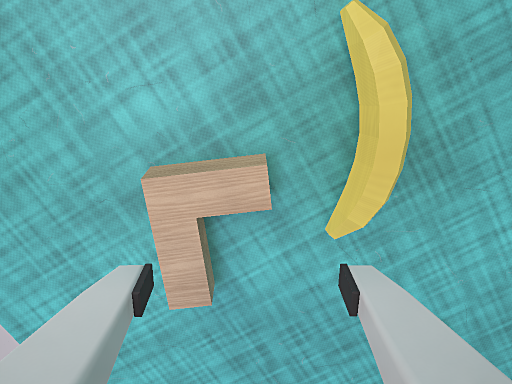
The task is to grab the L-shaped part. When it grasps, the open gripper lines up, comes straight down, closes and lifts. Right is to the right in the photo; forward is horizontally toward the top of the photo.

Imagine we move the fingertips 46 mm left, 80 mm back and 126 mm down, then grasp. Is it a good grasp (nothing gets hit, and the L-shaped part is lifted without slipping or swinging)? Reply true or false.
true
